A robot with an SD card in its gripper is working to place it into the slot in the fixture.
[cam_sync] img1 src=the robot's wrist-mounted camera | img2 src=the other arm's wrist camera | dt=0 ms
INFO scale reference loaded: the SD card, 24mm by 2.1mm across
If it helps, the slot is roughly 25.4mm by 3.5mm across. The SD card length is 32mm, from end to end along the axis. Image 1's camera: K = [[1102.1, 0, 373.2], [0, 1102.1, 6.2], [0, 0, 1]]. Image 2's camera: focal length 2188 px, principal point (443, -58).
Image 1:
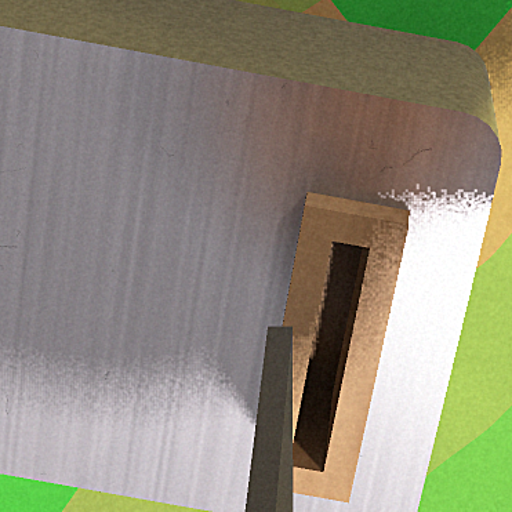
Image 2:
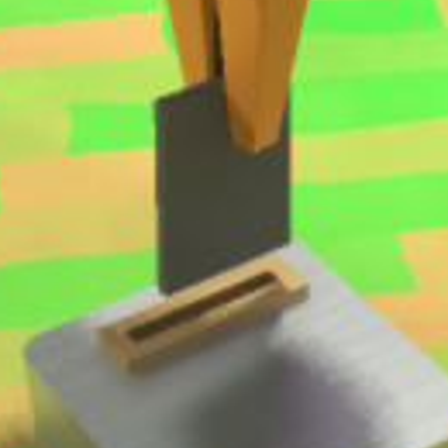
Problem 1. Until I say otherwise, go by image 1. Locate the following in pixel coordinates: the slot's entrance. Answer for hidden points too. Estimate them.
(327, 360)
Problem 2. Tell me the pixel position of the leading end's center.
(281, 431)
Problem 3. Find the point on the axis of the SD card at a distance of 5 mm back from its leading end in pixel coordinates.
(277, 475)
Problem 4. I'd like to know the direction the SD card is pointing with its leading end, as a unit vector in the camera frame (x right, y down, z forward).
[-0.01, -0.41, 0.91]
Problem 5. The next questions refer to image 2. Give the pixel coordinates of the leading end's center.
(225, 268)
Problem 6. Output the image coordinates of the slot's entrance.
(204, 305)
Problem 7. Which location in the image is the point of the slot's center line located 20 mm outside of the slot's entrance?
(194, 198)
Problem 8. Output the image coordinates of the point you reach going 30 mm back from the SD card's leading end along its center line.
(224, 89)
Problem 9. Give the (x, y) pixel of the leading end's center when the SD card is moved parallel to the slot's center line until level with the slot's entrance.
(229, 309)
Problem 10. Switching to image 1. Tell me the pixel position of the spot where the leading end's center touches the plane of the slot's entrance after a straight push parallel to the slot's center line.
(290, 377)
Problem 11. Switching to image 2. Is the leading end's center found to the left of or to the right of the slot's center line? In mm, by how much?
Right, 4 mm
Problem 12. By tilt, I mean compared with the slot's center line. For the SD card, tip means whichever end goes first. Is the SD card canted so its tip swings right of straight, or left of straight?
Left
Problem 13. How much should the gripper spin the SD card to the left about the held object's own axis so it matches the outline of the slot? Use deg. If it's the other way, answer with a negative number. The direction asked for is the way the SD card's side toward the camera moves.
9
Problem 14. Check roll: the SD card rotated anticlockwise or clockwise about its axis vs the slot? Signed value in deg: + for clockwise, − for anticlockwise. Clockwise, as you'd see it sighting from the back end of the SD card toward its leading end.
-9
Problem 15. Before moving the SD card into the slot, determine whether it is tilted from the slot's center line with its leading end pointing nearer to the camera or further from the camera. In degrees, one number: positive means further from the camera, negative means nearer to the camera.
-6
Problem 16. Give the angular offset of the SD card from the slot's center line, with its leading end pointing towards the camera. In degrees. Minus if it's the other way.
6
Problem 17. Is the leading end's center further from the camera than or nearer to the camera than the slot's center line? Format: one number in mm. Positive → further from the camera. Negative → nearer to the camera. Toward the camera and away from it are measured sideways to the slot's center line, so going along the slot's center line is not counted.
-2
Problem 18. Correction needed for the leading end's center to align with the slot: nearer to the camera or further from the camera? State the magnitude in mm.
Further, 2 mm
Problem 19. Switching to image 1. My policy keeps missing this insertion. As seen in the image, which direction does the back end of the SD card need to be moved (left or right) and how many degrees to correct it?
Left, 3 degrees
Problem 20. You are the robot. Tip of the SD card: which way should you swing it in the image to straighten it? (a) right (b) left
a
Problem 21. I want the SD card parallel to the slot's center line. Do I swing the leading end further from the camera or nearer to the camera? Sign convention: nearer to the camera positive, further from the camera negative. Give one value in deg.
-6
